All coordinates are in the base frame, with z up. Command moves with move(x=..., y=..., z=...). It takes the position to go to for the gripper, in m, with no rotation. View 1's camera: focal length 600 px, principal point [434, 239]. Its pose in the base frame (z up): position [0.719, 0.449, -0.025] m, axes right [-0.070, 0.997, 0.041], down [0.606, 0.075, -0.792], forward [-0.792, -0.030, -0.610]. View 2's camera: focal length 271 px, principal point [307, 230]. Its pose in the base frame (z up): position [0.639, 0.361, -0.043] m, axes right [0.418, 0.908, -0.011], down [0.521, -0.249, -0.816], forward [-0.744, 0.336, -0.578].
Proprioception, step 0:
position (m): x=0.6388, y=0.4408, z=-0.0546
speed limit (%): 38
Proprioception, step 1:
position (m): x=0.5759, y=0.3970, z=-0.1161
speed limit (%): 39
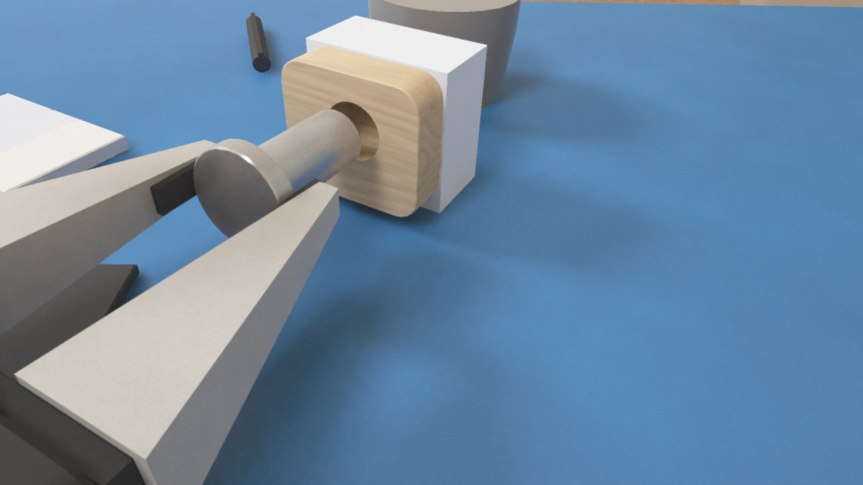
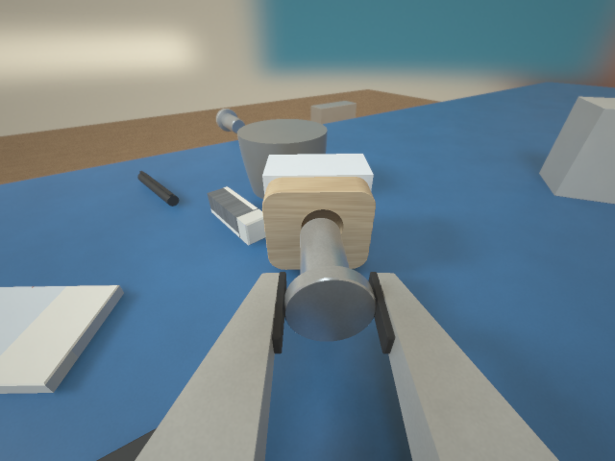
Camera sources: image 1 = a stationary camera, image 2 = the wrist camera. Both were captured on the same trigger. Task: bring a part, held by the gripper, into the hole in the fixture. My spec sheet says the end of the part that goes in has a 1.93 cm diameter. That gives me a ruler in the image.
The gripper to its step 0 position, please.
move(x=0.6388, y=0.4408, z=-0.0546)
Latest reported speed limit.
39%
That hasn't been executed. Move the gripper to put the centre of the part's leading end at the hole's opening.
move(x=0.5706, y=0.4010, z=-0.1167)
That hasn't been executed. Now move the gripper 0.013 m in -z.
move(x=0.5759, y=0.3970, z=-0.1291)
